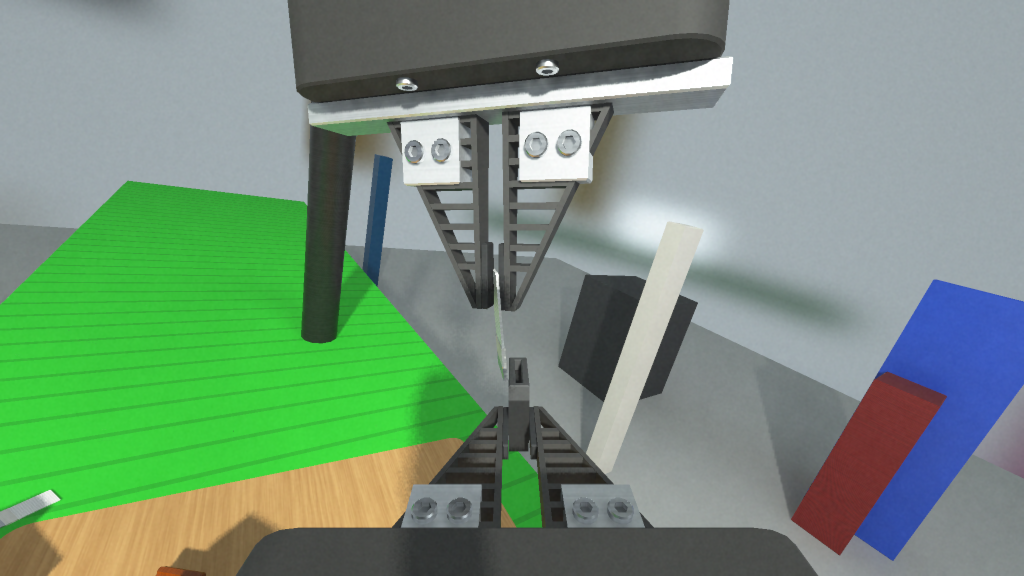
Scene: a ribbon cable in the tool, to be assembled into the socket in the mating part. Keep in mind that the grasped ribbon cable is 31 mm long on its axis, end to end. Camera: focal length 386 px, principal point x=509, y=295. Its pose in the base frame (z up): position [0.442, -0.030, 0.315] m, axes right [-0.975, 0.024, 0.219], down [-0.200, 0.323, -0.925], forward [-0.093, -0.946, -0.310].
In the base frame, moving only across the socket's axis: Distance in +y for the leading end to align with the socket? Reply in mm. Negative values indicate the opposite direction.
-11
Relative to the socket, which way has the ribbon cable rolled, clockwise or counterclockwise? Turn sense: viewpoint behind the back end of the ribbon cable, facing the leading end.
counterclockwise
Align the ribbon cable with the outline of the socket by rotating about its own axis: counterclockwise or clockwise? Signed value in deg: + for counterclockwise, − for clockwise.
-8
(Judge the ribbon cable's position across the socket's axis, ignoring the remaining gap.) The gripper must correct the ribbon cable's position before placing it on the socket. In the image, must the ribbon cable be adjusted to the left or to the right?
To the right
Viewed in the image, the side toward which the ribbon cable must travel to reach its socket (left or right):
Right
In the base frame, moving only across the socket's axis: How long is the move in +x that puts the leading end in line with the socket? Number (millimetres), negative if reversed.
-5
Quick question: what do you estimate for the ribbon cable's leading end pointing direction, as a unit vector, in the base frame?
[-0.29, 0.14, -0.95]
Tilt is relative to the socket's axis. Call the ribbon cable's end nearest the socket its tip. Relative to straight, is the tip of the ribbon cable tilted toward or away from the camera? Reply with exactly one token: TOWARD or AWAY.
TOWARD
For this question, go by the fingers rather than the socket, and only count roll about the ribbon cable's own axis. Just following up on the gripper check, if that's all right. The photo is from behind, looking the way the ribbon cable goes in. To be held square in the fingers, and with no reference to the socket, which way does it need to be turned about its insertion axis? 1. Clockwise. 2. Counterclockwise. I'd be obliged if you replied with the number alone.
1
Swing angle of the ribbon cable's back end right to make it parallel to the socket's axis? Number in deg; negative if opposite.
4
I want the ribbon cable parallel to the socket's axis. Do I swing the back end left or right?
right
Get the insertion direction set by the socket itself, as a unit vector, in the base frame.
[-0.22, 0.05, -0.97]
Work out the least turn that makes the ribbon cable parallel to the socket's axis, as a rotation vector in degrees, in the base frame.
[-5, -4, 1]
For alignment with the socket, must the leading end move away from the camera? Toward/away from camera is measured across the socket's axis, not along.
yes
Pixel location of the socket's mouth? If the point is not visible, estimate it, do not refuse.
x=518, y=370
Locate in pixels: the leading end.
x=502, y=371
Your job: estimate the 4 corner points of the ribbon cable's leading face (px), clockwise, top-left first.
x=498, y=362, x=501, y=362, x=508, y=381, x=504, y=382
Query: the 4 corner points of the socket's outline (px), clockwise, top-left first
x=514, y=359, x=520, y=359, x=522, y=382, x=515, y=382
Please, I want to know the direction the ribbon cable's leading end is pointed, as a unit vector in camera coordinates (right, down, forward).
[0.08, 0.98, 0.19]
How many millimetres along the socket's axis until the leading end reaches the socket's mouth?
5 mm
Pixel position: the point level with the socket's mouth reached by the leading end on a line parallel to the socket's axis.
x=502, y=387
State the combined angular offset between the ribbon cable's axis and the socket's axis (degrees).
6
